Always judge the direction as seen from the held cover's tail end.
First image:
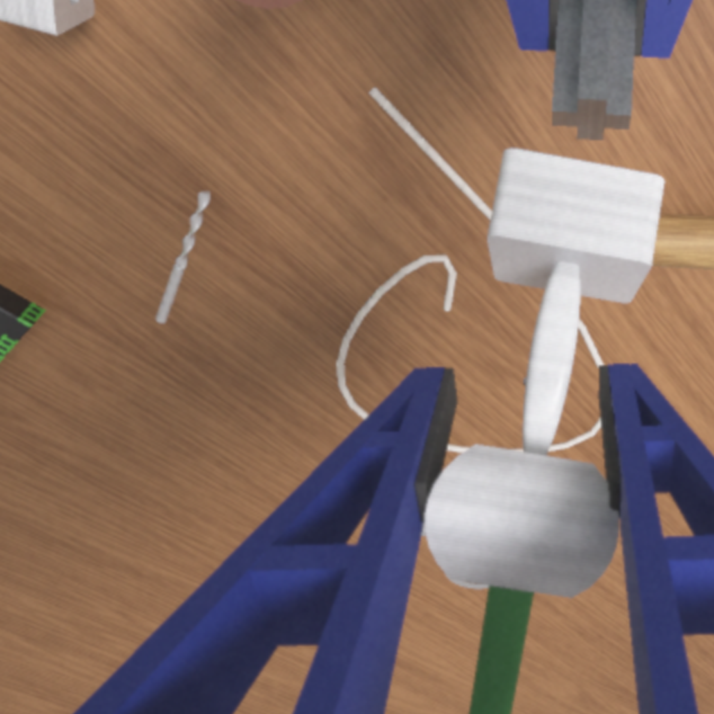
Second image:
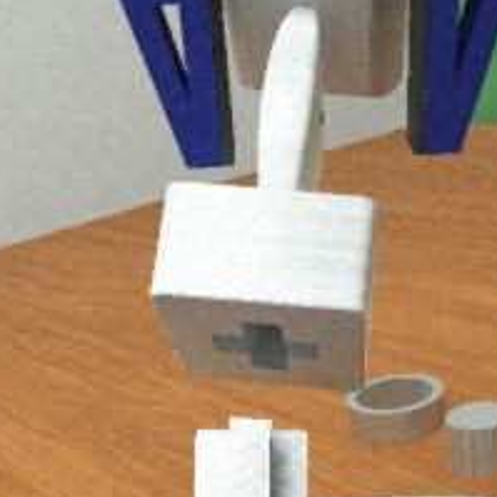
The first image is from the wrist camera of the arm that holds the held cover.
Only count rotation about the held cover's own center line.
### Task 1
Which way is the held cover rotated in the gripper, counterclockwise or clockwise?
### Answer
Clockwise
